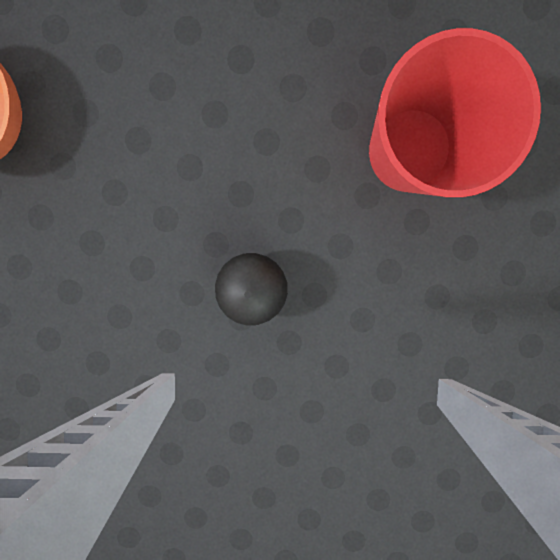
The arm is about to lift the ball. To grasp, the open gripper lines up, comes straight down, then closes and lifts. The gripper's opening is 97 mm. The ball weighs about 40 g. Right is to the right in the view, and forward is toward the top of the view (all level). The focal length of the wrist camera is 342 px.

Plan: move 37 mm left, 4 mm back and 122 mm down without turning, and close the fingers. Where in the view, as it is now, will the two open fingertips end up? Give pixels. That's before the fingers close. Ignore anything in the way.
(176, 320) and (309, 323)

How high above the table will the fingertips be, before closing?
17 mm

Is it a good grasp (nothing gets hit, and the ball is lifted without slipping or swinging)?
No

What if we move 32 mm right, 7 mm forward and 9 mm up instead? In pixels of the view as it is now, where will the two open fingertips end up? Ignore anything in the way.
(260, 379) and (545, 384)

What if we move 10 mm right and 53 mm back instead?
(204, 518) and (455, 523)

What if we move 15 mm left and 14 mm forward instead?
(132, 350) and (398, 356)
